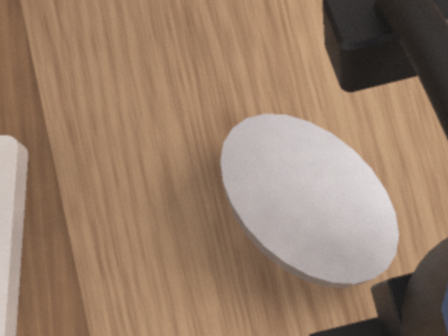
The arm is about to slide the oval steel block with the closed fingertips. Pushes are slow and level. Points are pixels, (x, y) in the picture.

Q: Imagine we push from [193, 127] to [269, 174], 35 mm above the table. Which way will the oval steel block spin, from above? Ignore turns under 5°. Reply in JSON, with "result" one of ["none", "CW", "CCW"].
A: {"result": "none"}
